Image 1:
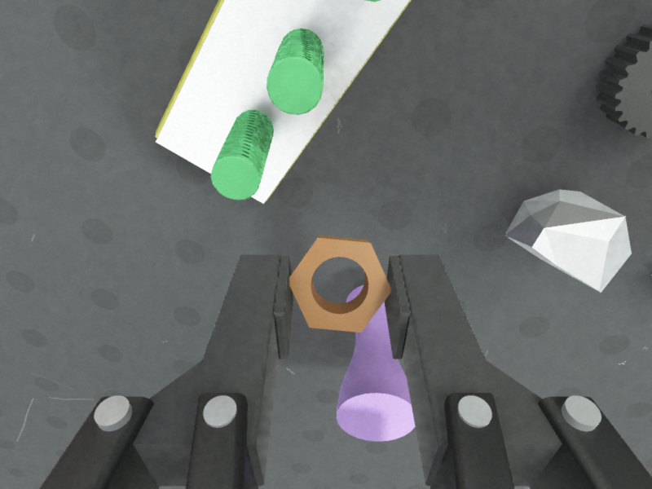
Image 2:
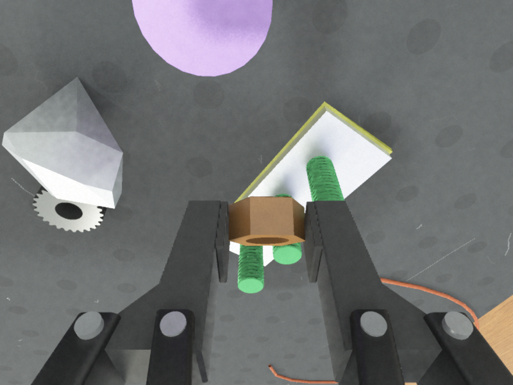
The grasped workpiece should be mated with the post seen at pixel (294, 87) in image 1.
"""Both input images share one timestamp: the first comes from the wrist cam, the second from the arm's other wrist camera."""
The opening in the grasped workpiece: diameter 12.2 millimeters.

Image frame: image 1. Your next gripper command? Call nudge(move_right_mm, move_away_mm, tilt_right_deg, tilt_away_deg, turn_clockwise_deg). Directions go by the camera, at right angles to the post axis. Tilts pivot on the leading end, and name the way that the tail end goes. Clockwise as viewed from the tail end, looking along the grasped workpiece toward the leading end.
nudge(-10.9, -39.4, 2, 32, 0)
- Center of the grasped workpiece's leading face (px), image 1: (338, 278)
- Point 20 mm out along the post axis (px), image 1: (287, 122)
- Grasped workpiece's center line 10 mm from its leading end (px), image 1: (339, 285)
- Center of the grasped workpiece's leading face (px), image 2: (266, 205)
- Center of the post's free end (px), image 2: (287, 255)
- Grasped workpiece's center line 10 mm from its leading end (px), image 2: (267, 240)
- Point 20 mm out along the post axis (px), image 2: (291, 300)
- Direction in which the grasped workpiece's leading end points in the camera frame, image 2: [-0.01, -0.95, 0.30]
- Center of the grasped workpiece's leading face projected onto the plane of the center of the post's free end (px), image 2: (265, 176)
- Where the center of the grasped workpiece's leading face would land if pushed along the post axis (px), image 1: (337, 243)
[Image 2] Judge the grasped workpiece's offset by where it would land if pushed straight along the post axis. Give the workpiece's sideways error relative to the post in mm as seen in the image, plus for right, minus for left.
-5.7 mm
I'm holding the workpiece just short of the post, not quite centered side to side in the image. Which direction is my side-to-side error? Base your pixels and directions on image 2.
Leftward.
